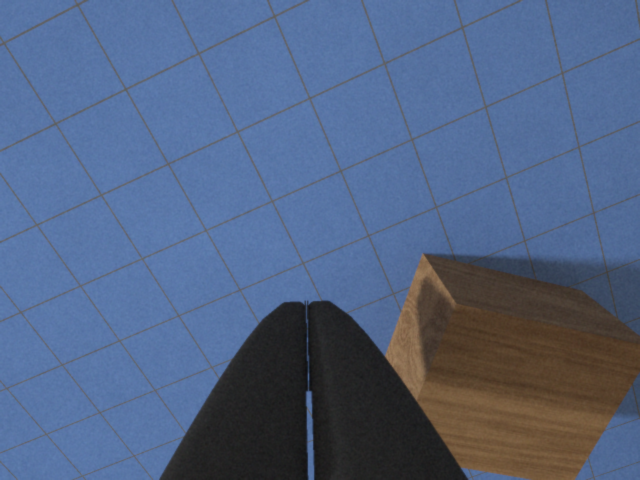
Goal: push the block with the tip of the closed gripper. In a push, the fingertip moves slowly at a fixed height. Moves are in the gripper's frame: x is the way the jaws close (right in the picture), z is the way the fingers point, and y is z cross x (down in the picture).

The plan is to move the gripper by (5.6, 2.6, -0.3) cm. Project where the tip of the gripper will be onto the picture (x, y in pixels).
(465, 372)

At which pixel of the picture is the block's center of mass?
(494, 366)

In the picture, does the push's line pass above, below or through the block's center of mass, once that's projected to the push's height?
Through it

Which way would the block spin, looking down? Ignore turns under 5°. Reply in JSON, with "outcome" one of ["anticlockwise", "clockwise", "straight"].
{"outcome": "straight"}
